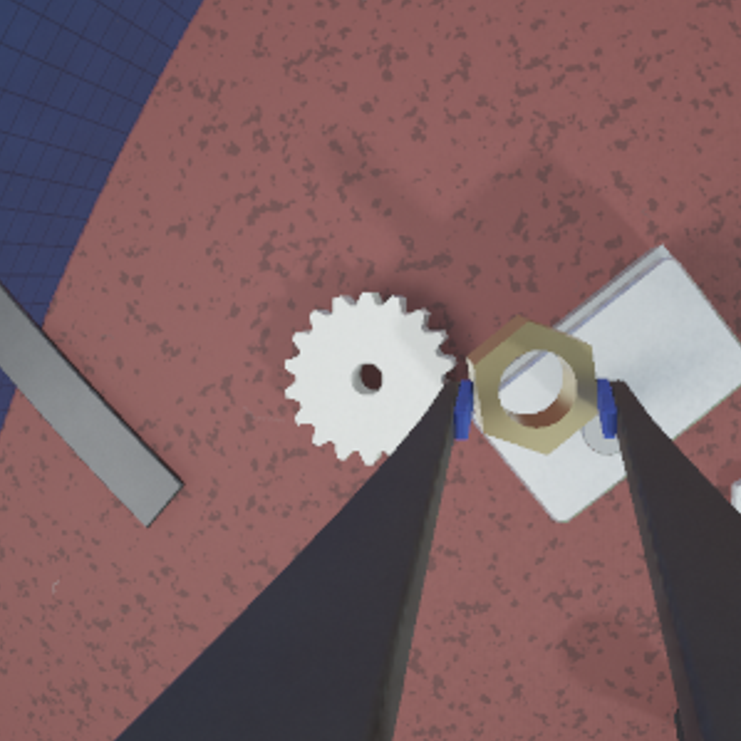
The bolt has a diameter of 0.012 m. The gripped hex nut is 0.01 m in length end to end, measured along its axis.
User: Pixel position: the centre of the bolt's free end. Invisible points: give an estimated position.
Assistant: (608, 429)
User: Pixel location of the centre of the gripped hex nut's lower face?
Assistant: (526, 378)
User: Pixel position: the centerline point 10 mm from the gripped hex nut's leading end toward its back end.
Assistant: (538, 389)
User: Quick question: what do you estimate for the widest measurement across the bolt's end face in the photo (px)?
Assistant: 52 px
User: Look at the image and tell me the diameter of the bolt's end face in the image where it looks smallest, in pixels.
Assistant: 50 px
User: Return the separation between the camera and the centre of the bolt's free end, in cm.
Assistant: 19.2 cm
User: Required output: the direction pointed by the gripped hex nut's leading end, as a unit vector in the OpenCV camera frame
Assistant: [-0.17, -0.17, 0.97]
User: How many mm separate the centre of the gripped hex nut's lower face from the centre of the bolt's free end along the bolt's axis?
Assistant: Unclear when looking along the axis: about 25 to 46 mm. A look from the side would help.
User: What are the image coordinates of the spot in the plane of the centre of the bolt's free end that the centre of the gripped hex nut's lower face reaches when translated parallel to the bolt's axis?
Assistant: (528, 357)
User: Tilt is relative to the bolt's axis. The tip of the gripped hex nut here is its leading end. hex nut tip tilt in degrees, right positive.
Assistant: -10.7
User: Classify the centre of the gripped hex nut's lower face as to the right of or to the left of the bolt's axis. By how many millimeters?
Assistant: Left, 17.7 mm
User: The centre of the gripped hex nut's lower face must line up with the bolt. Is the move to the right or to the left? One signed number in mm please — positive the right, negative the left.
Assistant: 17.7
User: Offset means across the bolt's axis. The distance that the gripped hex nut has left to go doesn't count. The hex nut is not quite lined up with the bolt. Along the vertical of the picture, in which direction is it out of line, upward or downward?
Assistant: Upward
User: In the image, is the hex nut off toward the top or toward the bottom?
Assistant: Top
